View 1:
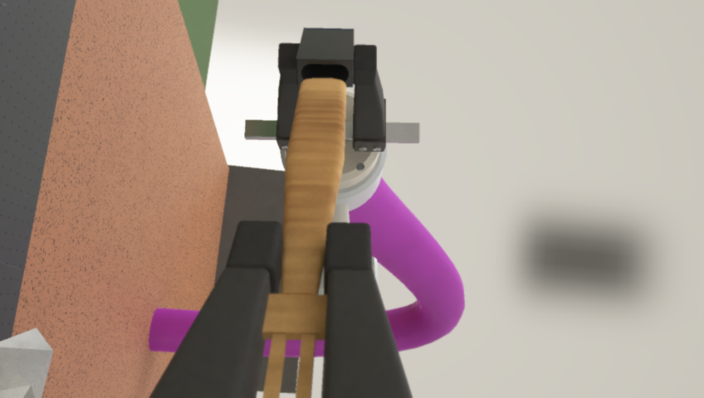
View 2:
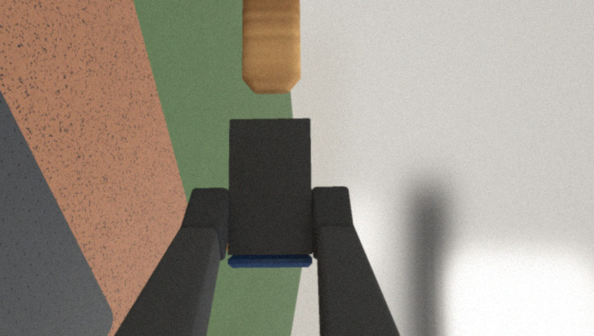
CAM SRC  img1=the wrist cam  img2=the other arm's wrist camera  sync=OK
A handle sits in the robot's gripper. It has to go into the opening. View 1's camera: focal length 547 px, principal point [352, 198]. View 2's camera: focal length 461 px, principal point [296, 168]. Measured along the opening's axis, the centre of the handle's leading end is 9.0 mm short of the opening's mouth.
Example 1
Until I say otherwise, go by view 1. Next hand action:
It's lined up and straight, so slide it straight in.
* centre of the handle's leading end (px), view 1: [323, 83]
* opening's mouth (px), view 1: [325, 73]
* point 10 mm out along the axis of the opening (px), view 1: [323, 84]
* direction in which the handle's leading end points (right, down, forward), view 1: [0.00, -0.57, 0.82]
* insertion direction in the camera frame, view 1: [0.00, -0.57, 0.82]
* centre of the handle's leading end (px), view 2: [271, 92]
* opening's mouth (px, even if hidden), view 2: [271, 123]
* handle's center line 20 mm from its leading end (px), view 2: [271, 25]
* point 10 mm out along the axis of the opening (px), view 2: [271, 88]
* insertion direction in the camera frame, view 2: [0.01, 0.99, -0.14]
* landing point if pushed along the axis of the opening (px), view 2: [271, 123]
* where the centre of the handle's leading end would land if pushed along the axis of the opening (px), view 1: [325, 73]
